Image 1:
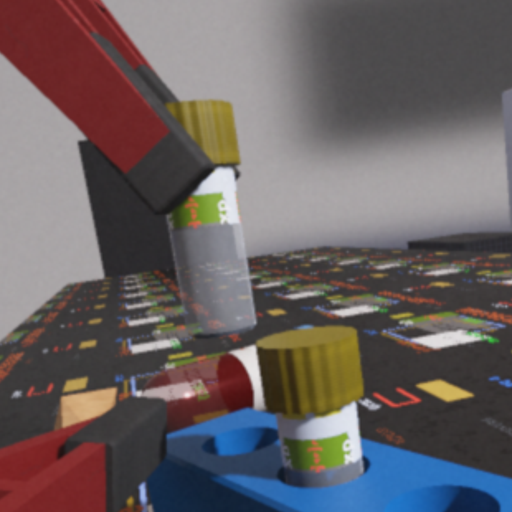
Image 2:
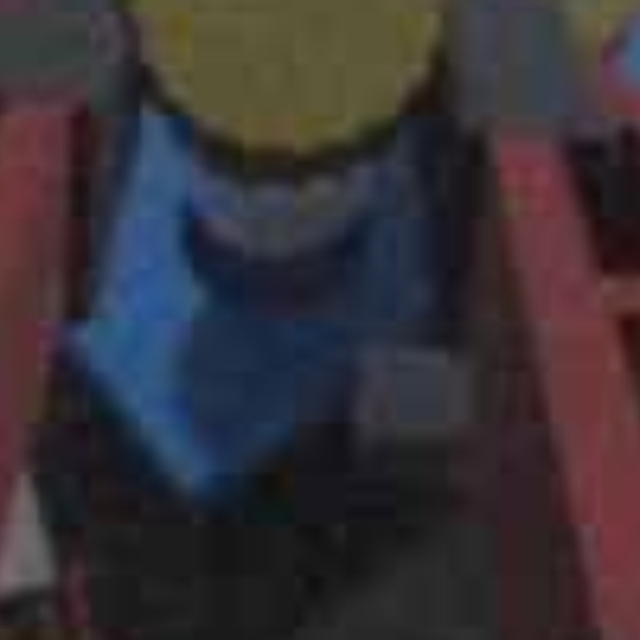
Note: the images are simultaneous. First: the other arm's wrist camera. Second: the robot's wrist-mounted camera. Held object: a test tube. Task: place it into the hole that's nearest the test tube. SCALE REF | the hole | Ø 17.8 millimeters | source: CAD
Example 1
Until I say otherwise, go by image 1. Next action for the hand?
It's lined up and straight, so push it straight in.
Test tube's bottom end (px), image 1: (222, 331)
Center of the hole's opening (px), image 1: (241, 440)
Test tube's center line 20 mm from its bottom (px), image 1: (207, 237)
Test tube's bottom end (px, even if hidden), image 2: (276, 165)
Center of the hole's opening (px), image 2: (274, 221)
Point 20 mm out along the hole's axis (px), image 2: (277, 174)
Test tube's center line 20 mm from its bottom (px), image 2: (281, 103)
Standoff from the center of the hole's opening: 25 mm
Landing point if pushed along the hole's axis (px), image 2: (272, 224)
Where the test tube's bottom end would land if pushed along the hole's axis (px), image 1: (240, 440)
